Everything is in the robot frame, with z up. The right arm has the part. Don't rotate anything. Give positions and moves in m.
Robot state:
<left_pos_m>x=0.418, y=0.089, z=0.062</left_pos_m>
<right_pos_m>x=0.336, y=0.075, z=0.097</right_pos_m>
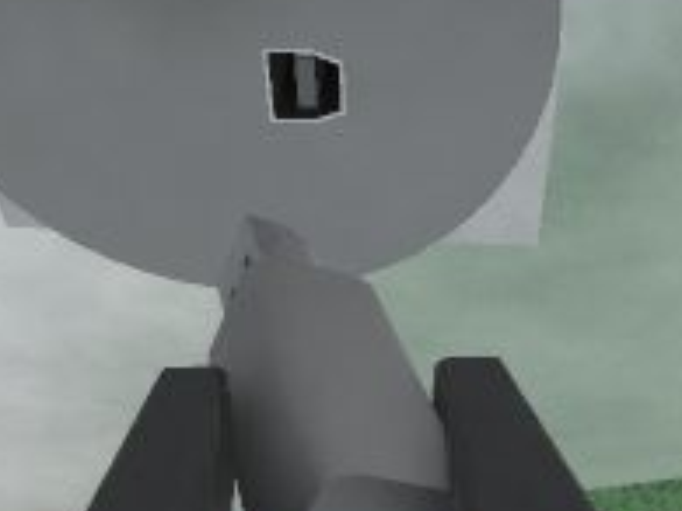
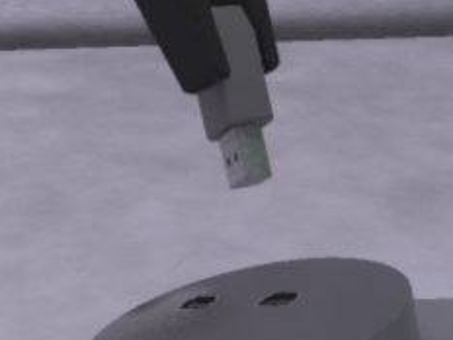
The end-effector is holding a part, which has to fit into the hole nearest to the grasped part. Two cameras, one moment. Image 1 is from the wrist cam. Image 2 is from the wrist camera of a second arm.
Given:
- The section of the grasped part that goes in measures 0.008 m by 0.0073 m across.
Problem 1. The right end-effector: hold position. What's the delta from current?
x=0.000, y=0.000, z=0.000
